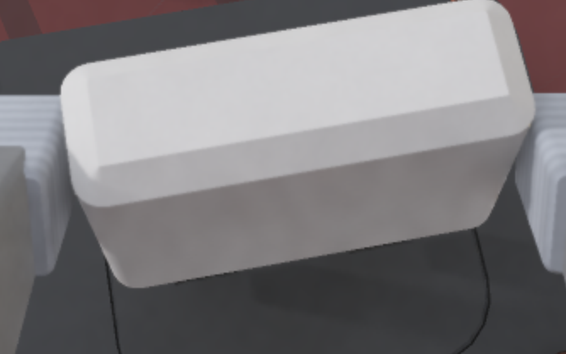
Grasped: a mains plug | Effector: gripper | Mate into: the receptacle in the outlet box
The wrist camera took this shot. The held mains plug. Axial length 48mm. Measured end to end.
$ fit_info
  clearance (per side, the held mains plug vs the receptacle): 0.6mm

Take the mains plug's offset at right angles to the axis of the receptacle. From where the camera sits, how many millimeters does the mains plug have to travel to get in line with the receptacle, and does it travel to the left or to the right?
0.6 mm, to the left
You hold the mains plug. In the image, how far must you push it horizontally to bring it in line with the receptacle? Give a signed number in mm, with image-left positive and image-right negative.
+0.6 mm
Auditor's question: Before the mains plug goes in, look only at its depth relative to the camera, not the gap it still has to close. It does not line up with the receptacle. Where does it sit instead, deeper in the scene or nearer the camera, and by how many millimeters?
Nearer the camera, 1.5 mm
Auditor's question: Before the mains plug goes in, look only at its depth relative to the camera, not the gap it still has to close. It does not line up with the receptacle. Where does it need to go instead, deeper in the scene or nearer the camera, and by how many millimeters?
Deeper in the scene, 1.5 mm
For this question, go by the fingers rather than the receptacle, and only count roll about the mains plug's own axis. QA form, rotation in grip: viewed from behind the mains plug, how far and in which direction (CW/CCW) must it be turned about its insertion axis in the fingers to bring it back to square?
10° CW
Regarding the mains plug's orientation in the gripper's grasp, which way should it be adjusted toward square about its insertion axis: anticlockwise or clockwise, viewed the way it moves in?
Clockwise
